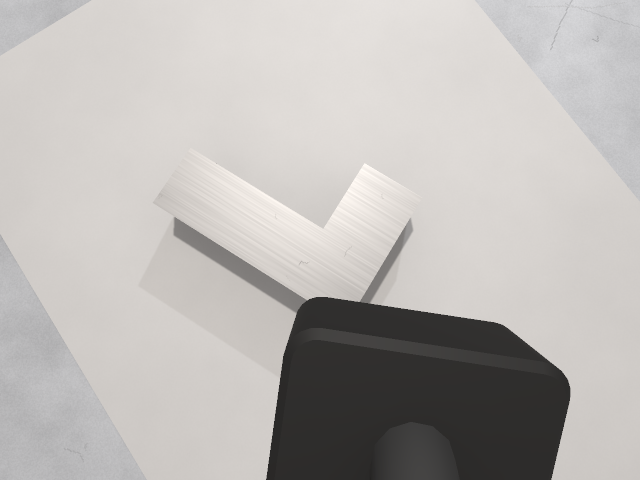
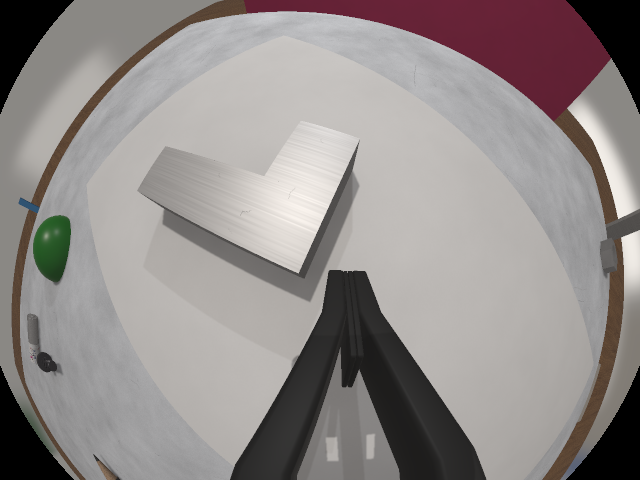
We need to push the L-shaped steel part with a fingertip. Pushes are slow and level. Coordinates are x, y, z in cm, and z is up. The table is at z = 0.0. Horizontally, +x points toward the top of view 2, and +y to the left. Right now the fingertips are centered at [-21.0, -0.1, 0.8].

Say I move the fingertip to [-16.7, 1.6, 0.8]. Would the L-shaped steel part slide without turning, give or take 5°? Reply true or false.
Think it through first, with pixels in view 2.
The push goes from [345, 290] to [306, 195].
In view 2, it goes mostly up.
The center of mass is at [245, 195]. Projected to the push's height, it's at [247, 199].
The push's line passes right of the center of mass.
Pushing up, right of the center of mass, turns it counterclockwise.
Answer: false

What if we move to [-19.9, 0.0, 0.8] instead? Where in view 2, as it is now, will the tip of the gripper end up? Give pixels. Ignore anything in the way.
[342, 263]
